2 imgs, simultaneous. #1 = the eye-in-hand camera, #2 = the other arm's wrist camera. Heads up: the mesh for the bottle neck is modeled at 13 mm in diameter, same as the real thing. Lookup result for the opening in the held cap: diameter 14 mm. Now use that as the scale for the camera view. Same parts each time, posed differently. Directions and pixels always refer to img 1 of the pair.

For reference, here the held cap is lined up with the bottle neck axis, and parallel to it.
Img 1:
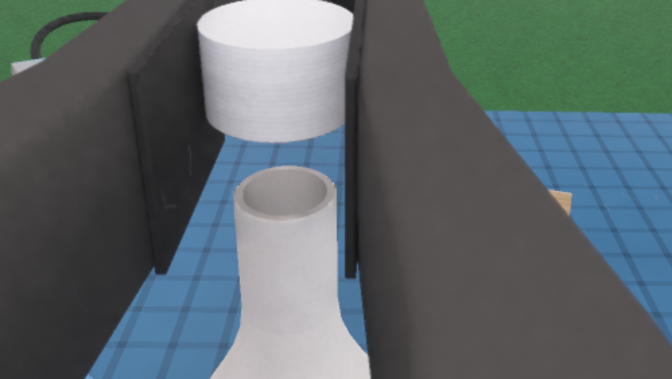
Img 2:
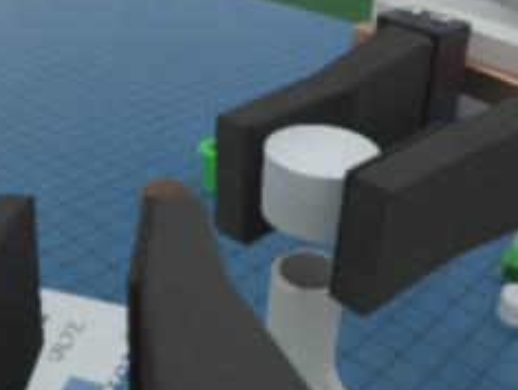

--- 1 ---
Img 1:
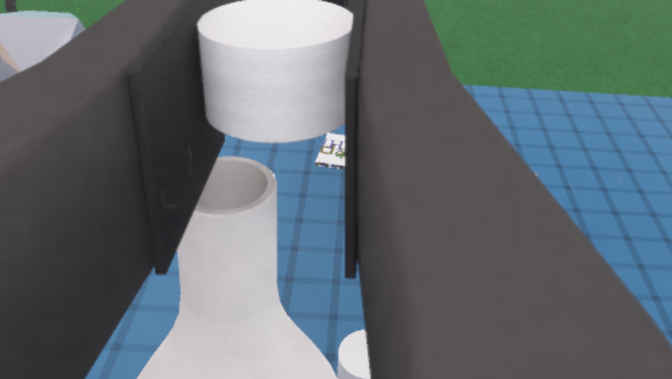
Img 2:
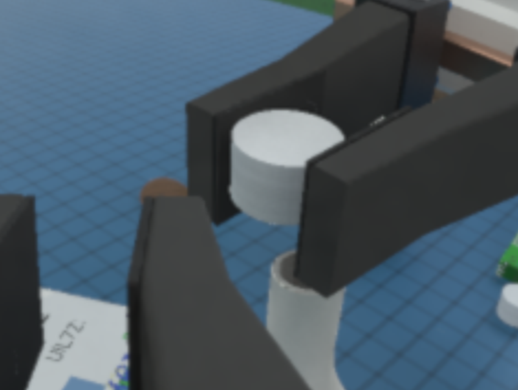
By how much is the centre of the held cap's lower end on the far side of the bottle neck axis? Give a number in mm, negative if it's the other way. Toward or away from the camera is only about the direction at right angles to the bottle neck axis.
-1.5
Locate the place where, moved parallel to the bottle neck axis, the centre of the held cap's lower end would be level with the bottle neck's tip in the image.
(281, 188)

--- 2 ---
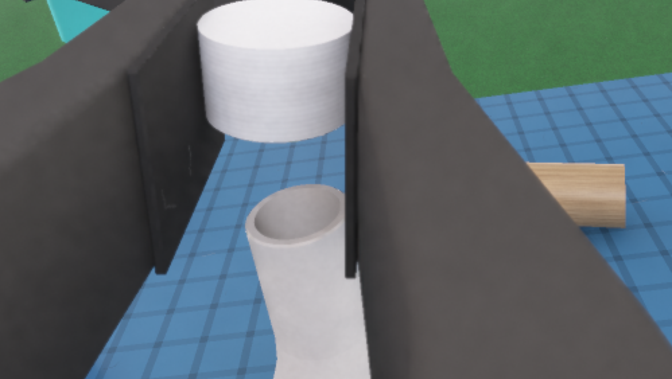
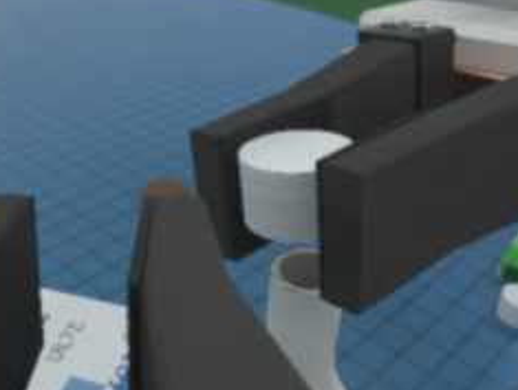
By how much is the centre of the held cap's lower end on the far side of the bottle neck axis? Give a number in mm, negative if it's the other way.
3.7
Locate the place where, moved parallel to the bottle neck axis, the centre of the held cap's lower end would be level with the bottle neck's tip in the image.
(301, 194)
